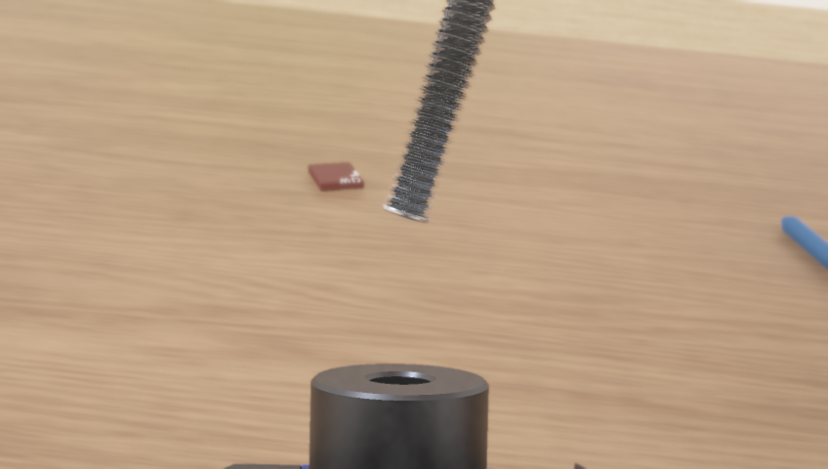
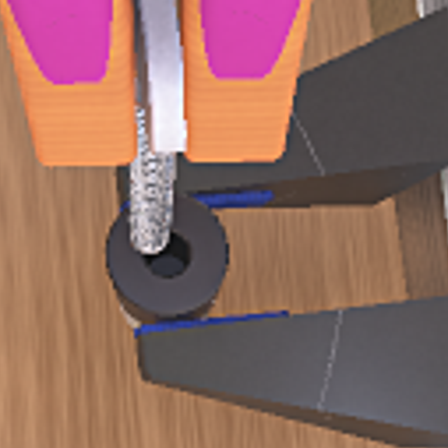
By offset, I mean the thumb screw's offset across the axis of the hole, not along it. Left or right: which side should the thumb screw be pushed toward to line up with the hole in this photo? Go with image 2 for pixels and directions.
right
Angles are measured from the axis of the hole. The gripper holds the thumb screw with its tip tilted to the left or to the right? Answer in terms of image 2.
The tip is tilted to the left.
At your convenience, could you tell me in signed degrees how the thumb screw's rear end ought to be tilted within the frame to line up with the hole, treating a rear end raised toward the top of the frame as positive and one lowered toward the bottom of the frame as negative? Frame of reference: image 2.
-16°
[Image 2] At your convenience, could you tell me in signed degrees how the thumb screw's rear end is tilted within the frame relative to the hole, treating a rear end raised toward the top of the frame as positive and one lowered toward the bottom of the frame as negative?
+16°
